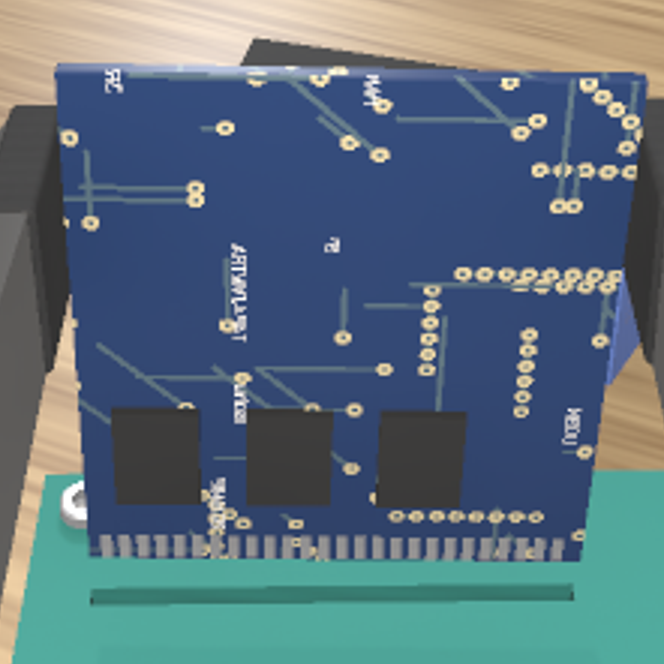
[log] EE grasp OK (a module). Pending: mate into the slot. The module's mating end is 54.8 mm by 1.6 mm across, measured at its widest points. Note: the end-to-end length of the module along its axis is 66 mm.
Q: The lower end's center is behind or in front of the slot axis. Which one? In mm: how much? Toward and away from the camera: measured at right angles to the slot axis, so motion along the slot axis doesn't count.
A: In front, 1.4 mm

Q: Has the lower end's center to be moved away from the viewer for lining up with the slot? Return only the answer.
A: Yes

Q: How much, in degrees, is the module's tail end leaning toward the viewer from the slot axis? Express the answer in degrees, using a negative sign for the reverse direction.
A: 2

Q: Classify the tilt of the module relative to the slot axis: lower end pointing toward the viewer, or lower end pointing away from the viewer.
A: Away
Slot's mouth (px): (333, 594)
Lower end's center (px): (335, 554)
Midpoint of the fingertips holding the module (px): (348, 178)
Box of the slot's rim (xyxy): [90, 583, 573, 605]
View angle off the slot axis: 40°
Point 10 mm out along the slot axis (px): (335, 532)
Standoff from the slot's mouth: 8.1 mm
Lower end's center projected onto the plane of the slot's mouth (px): (334, 605)
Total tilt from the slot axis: 2°
